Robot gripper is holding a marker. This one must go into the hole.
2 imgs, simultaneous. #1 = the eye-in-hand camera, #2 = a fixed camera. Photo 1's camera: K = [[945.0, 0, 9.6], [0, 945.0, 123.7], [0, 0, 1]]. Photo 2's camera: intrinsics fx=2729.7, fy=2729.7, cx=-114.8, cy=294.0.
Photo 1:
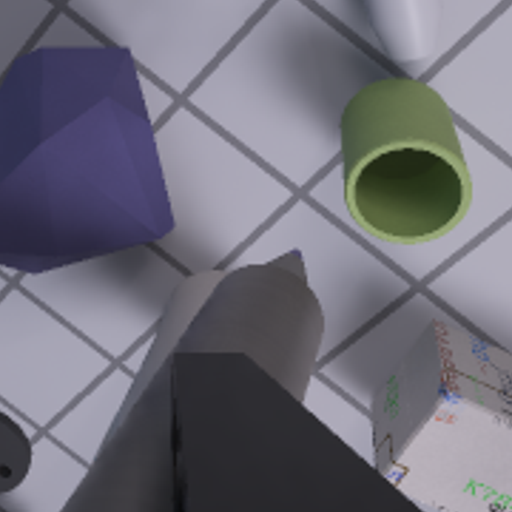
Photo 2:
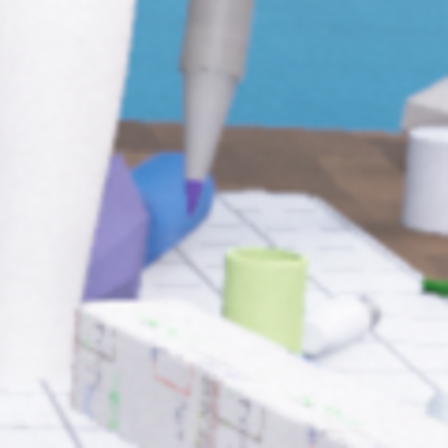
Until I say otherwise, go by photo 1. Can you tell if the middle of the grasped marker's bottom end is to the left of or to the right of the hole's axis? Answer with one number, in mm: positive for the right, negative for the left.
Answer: -18

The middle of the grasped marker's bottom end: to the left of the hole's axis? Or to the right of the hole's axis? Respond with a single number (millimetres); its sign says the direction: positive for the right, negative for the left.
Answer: -18

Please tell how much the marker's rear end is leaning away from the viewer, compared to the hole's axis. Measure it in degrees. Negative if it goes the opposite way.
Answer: -16

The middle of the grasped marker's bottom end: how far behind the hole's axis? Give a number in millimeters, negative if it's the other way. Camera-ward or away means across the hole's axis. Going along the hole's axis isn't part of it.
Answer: 6

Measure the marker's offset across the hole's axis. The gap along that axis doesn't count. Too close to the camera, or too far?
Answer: Too far.

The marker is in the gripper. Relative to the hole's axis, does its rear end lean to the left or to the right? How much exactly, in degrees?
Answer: Left, 5°

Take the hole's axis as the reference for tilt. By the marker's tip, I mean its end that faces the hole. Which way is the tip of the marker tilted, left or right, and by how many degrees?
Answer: Right, 5 degrees
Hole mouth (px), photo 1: [407, 193]
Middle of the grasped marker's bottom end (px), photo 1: [296, 253]
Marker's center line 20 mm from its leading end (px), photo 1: [279, 289]
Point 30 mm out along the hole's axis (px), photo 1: [425, 296]
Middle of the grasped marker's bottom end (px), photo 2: [189, 215]
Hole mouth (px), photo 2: [267, 254]
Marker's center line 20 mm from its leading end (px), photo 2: [202, 130]
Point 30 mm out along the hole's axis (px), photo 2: [277, 125]
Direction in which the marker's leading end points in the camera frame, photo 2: [-0.15, 0.99, -0.06]
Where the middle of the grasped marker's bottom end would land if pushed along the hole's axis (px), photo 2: [187, 246]
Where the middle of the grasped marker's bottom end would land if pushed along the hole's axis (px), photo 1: [297, 231]

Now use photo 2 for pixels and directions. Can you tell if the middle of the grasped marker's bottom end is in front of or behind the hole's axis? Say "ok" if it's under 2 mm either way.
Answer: Behind

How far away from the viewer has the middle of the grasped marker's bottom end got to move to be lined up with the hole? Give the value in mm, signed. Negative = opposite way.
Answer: -4

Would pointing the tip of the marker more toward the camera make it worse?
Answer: Yes

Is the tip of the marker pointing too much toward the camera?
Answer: Yes
